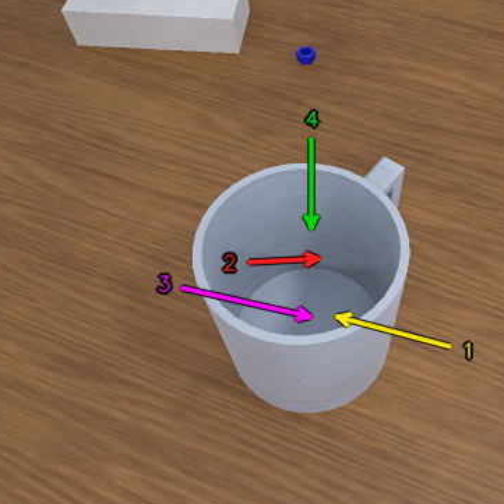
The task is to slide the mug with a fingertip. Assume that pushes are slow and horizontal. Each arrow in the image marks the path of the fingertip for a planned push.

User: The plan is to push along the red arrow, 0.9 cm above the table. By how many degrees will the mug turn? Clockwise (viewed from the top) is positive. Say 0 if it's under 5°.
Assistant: 20
